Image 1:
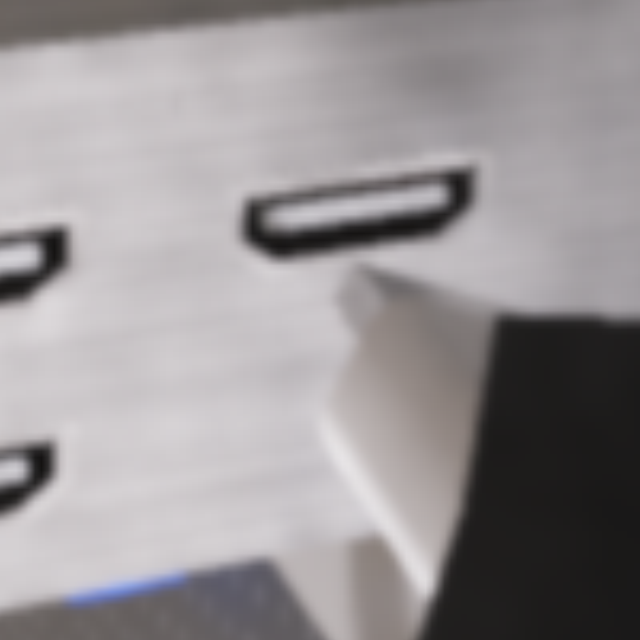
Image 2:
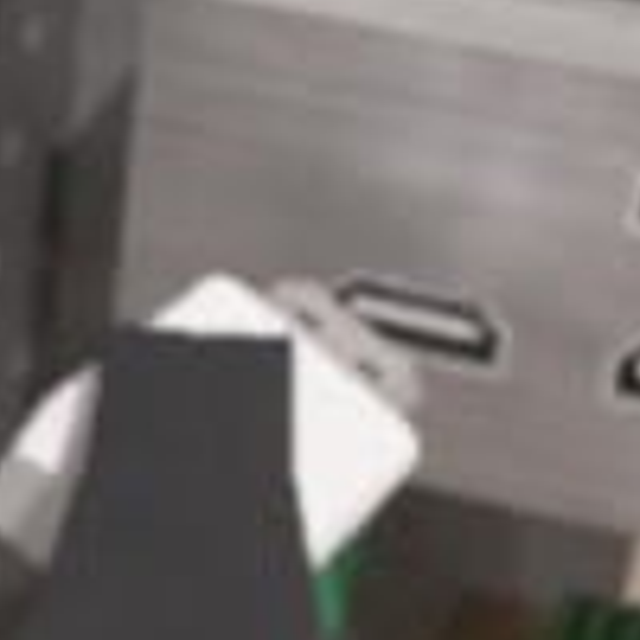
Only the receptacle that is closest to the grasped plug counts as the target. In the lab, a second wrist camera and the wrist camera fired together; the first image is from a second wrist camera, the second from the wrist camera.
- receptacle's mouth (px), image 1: (359, 215)
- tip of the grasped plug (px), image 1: (434, 323)
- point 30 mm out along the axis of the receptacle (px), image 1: (502, 564)
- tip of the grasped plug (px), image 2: (350, 340)
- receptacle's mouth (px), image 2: (413, 321)
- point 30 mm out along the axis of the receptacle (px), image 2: (274, 452)
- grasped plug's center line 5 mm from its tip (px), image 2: (320, 367)
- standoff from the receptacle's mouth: 1.0 cm
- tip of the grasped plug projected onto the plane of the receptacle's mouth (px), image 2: (390, 303)
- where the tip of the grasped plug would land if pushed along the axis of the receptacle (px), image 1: (392, 225)

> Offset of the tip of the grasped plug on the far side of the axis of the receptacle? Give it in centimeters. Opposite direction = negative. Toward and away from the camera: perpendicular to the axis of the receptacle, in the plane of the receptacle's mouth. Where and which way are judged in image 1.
0.2

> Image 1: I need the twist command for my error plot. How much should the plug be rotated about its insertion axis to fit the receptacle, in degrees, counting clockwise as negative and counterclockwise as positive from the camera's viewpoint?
28°

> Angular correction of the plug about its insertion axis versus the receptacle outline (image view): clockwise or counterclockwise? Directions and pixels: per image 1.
counterclockwise

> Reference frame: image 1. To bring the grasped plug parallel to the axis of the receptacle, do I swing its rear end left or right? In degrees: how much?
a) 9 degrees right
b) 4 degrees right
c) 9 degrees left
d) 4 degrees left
c

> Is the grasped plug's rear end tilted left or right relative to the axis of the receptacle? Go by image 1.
right

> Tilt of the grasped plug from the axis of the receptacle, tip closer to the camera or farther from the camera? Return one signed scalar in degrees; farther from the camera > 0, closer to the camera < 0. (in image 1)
5

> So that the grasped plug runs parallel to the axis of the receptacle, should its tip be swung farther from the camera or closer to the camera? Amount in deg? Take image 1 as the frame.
5 degrees closer
